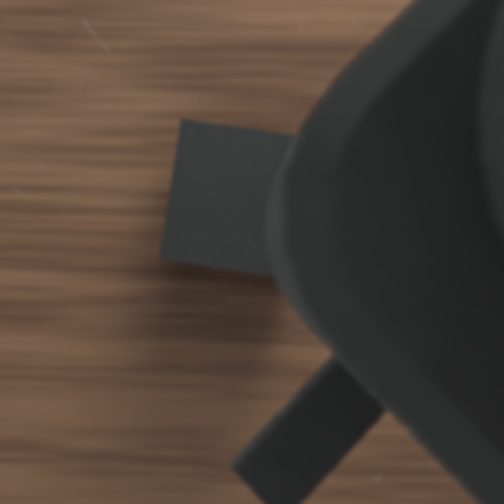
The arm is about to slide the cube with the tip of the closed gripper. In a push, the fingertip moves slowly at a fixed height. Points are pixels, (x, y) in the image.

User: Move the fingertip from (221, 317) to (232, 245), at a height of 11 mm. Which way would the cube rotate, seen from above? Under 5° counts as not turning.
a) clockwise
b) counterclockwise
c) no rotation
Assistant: c

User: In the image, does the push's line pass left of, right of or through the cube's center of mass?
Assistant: Through it

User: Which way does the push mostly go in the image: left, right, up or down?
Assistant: up
